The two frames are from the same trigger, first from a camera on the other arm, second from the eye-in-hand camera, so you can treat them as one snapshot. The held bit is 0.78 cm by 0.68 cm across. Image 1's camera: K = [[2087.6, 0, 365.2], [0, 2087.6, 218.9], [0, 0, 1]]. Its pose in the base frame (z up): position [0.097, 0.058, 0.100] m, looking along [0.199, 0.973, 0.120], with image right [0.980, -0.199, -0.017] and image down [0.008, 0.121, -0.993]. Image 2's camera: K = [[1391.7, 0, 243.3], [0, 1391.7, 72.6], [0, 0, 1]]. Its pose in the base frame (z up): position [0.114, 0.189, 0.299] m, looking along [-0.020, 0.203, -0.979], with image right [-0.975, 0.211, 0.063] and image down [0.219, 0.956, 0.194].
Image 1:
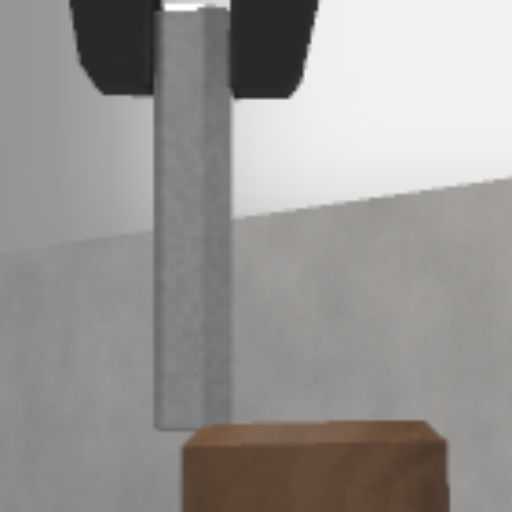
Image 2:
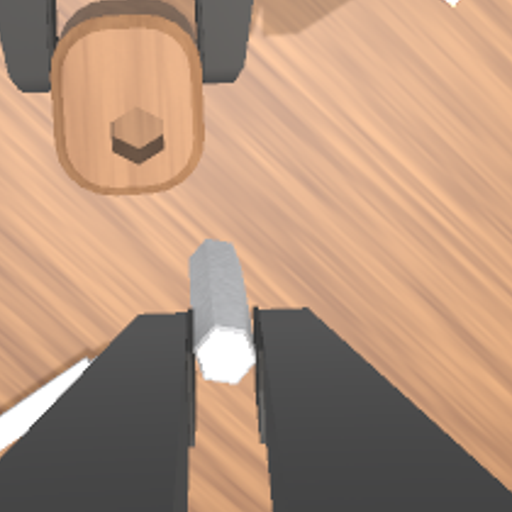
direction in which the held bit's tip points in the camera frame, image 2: [-0.05, -0.14, 0.99]

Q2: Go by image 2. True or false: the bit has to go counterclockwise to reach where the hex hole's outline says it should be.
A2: False.

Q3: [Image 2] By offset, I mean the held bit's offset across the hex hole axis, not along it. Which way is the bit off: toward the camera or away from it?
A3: Away from the camera, 19.8 mm.

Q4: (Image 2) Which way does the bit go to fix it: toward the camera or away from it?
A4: Toward the camera, 19.8 mm.

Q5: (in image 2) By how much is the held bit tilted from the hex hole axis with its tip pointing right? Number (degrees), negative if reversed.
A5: +1

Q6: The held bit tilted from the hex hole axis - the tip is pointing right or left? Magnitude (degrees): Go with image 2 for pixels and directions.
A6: 1° right

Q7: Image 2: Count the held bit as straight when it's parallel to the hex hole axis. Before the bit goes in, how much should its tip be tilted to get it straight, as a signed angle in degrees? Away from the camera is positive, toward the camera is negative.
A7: -3°

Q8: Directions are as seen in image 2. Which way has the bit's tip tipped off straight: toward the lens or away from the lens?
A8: Away from the lens, by 3°.
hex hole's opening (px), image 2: [137, 136]
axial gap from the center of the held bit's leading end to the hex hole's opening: 0.3 mm
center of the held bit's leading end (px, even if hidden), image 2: [214, 262]
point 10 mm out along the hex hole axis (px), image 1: [298, 310]
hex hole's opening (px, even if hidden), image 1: [300, 426]
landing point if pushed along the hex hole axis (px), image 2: [214, 261]
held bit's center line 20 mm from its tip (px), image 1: [192, 220]
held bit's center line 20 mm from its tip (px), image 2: [219, 303]
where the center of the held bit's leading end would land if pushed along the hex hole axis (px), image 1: [192, 433]
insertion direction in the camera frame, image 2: [-0.07, -0.19, 0.98]
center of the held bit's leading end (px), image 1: [192, 430]
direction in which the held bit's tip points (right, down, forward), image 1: [0.01, 1.00, -0.07]
